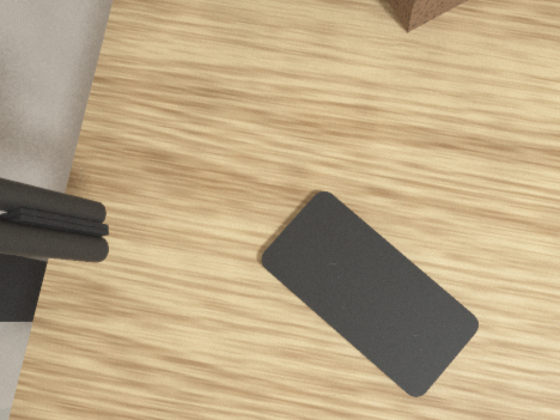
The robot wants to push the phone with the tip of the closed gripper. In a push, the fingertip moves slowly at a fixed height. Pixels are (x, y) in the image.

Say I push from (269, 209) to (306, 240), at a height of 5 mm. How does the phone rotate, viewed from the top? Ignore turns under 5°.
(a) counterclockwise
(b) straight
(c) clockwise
b
